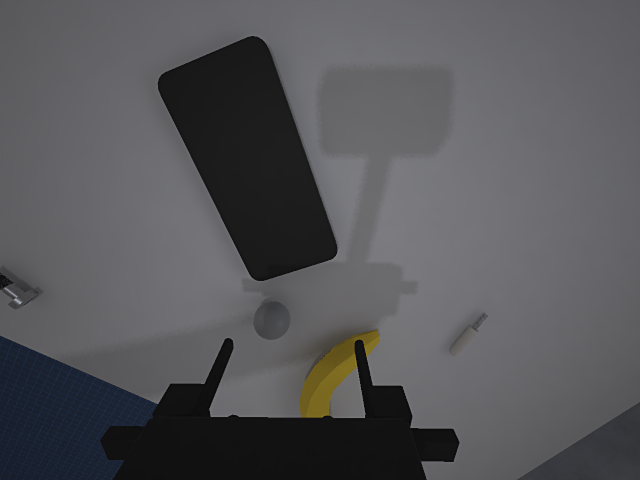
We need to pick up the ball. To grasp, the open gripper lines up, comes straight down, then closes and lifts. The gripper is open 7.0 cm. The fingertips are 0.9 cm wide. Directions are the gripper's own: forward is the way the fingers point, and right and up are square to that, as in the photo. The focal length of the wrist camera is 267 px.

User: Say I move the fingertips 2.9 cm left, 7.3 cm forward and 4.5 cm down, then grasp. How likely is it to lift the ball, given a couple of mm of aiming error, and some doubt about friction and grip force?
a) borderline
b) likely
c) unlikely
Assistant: b
